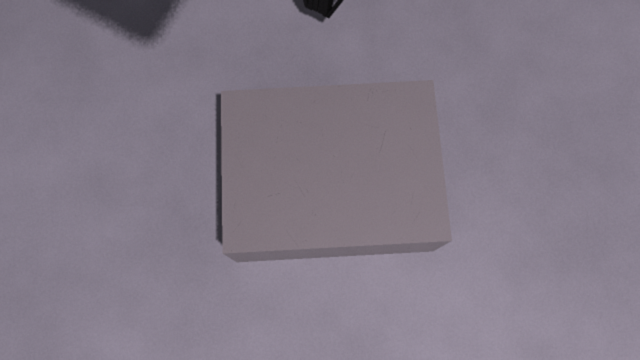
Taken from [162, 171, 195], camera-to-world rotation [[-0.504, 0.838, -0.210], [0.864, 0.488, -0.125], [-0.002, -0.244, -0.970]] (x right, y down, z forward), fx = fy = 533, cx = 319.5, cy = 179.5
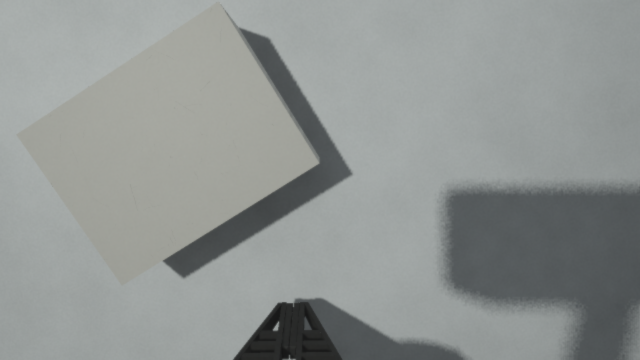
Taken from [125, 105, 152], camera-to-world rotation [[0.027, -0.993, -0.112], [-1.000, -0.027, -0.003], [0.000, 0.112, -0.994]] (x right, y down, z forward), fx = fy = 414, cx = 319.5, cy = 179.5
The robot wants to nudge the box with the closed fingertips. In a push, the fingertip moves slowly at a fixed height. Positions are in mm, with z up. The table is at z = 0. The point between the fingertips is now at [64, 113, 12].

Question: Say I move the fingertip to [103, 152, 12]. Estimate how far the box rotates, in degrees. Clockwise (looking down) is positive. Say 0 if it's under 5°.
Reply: 21

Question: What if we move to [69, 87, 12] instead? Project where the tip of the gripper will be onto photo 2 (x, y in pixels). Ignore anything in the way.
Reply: [366, 296]

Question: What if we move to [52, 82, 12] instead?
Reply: [380, 342]
